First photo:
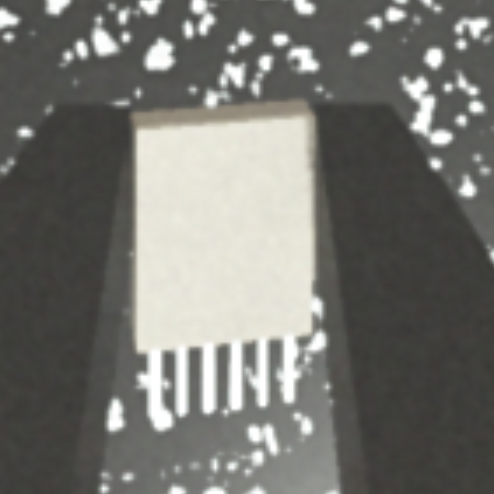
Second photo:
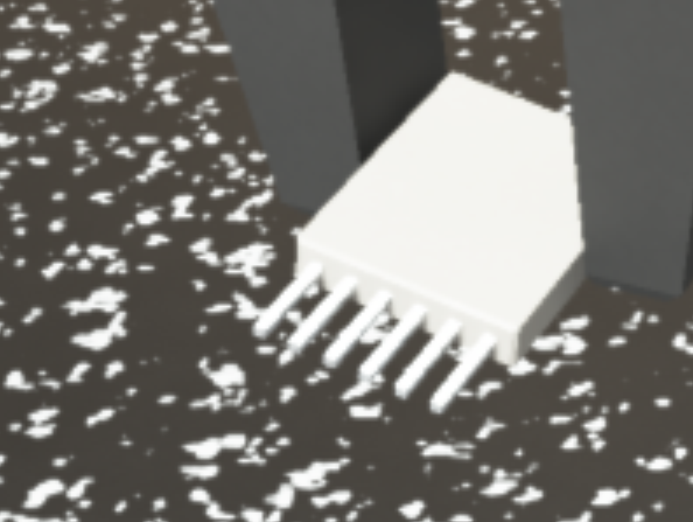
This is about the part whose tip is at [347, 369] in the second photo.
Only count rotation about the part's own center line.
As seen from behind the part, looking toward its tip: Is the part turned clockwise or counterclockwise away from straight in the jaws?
Counterclockwise
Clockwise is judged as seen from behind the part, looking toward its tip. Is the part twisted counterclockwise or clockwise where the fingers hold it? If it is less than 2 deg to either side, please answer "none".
Counterclockwise
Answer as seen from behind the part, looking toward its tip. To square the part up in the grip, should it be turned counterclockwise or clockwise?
Clockwise
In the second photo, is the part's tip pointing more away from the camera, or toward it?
Toward
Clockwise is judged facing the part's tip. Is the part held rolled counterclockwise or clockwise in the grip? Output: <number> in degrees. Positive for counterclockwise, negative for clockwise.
-11.2
